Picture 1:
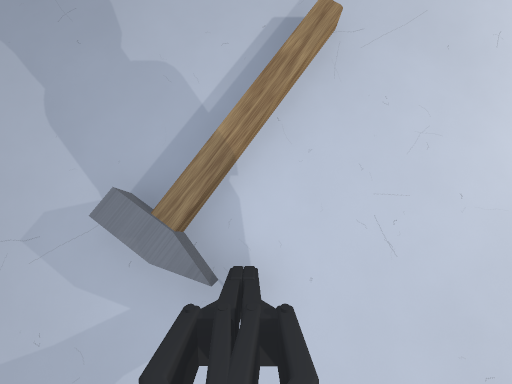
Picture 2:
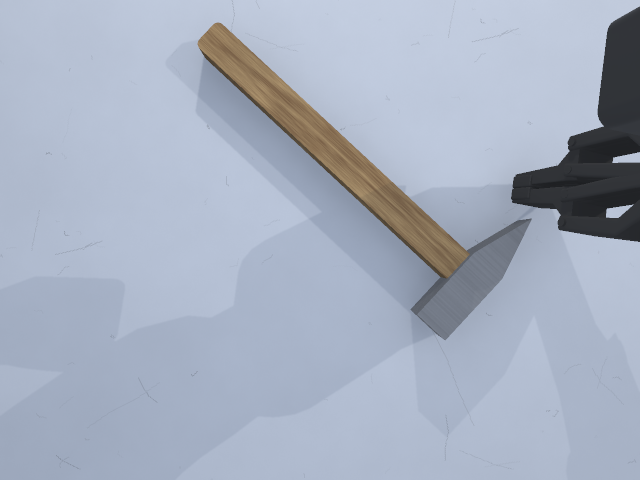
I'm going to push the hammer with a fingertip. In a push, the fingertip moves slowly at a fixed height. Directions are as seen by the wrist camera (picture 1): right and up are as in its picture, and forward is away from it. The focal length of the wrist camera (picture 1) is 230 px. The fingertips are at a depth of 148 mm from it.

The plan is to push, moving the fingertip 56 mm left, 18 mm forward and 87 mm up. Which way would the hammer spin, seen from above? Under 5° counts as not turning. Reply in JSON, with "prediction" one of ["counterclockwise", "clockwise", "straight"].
{"prediction": "counterclockwise"}
